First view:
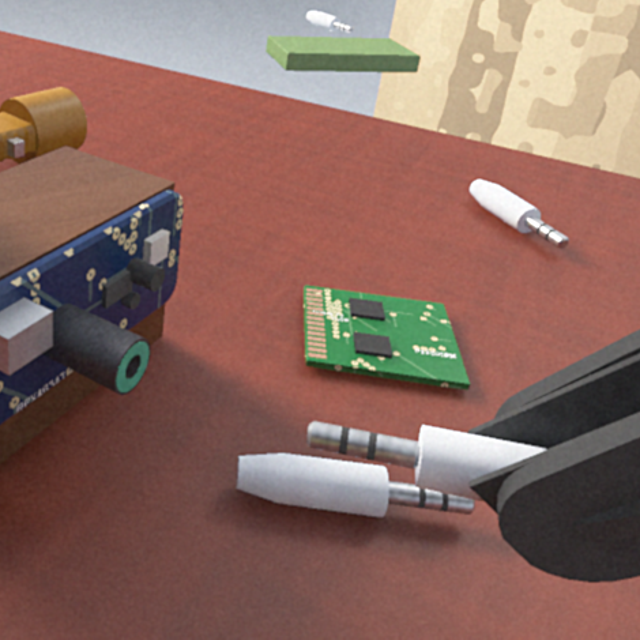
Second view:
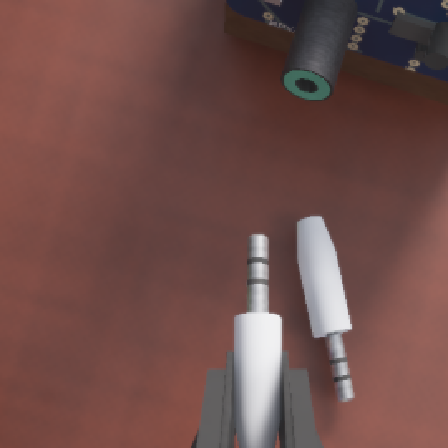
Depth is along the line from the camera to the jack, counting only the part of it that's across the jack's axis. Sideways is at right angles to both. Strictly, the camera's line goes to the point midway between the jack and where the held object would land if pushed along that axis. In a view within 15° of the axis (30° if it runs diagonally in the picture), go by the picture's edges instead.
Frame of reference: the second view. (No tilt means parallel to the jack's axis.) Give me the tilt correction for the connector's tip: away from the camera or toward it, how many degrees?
Toward the camera, 5°
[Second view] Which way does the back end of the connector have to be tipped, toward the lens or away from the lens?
Away from the lens
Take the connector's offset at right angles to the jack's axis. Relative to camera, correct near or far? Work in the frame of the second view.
Far
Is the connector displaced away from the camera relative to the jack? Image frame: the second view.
No
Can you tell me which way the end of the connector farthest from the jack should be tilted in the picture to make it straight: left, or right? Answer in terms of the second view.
Left
